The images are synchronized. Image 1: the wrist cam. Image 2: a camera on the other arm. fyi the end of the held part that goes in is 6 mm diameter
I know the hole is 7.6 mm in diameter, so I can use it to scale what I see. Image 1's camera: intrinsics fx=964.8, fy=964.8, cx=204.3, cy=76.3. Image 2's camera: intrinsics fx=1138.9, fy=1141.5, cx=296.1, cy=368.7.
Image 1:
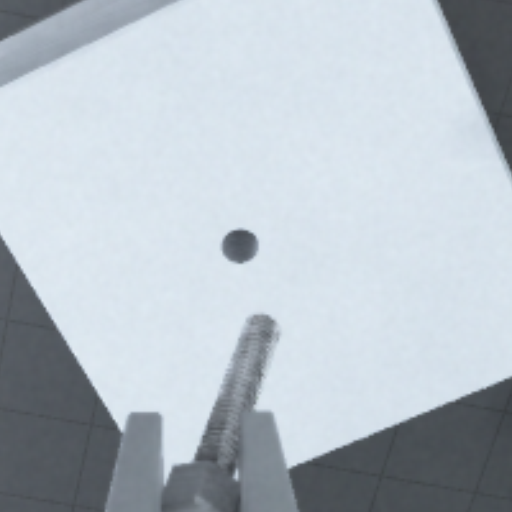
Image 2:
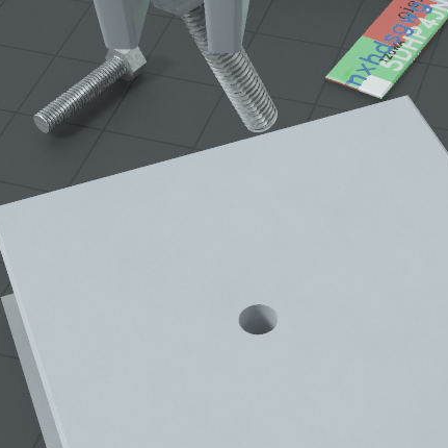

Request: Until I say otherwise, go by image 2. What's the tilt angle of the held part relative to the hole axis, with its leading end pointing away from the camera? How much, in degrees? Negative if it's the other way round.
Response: 9
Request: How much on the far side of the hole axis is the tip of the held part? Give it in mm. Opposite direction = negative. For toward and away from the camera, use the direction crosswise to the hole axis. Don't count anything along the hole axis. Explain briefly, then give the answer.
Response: Image 2: leading end at (261, 118), hole at (258, 319)
Image 1: leading end at (262, 326), hole at (240, 246)
Let g be the gap along the axis, d the offset away from image 2's camera, and s the offset to the right in image 2
s ≈ 2.7 mm
In image 2 it looks 33.2 mm out along the axis: 0.64 g + 0.77 d - 0.01 s = 33.2
In image 1 it looks 12.7 mm out along the axis: 0.46 g - 0.89 d - 0.04 s = 12.7
Solving: g = 42.7 mm, d = 7.7 mm
=> 7.7
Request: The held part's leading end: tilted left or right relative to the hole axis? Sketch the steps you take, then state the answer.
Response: Leading end at (261, 118)
20 mm back along its center line: (215, 37)
If it were straight, that would be at (256, 16)
The difference has a component of 42.3 px left
At about 6.57 px/mm, that's 42.3 / 6.57 = 6.4 mm
Its tail end leans asin(6.4 / 20) = 19° that way, so its leading end points right
=> right
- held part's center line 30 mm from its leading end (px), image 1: (208, 483)
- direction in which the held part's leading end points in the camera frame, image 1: [0.29, -0.47, 0.84]
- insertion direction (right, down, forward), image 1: [-0.01, -0.30, 0.95]
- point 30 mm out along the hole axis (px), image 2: (250, 206)
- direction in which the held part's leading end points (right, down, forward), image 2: [0.33, 0.43, 0.84]
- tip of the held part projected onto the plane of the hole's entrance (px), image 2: (270, 288)
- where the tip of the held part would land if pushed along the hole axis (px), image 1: (248, 210)
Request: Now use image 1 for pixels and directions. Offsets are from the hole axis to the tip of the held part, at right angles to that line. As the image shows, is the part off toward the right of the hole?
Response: Yes
